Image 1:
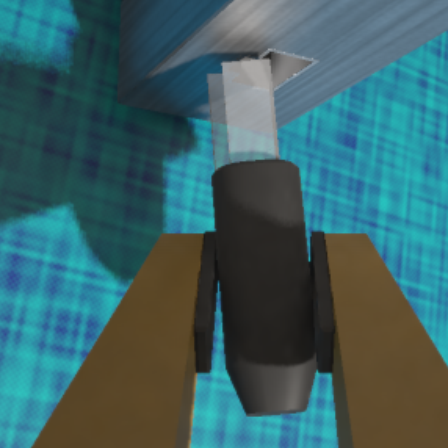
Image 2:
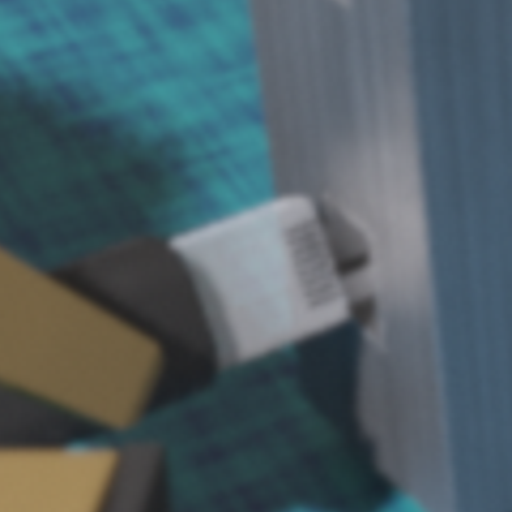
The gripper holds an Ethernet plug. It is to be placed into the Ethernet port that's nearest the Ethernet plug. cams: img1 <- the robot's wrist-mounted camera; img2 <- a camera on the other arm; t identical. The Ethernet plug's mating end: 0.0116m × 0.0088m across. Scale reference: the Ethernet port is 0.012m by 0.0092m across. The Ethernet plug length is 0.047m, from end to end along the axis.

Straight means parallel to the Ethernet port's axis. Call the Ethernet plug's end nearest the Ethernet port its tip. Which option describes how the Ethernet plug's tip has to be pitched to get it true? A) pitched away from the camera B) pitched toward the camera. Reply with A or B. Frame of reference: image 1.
B
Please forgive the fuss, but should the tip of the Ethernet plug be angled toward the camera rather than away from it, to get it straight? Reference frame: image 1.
Yes
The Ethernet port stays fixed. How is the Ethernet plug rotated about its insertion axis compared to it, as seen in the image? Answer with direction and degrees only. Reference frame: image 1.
counterclockwise 29.8 degrees
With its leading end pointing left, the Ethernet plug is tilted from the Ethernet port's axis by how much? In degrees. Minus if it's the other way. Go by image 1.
4.9
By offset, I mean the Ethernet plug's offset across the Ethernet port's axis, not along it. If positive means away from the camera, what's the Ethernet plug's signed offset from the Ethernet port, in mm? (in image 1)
-2.2 mm
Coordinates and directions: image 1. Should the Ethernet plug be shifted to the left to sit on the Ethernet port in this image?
No
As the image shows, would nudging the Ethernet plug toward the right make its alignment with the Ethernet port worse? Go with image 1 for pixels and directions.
No
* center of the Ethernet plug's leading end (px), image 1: (246, 77)
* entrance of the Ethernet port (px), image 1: (270, 71)
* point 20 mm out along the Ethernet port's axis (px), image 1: (271, 203)
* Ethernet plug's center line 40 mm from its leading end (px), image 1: (271, 356)
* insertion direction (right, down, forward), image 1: [0.00, -0.98, 0.22]
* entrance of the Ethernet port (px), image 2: (355, 272)
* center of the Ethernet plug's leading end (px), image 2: (314, 258)
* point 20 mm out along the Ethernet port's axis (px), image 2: (166, 353)
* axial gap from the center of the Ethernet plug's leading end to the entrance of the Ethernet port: 1.9 mm
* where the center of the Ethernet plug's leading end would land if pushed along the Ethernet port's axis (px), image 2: (332, 250)
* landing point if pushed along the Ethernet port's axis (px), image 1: (246, 65)
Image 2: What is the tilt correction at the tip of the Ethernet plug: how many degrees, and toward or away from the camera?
5.1° toward the camera
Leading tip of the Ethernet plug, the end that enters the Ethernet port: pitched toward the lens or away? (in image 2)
Away
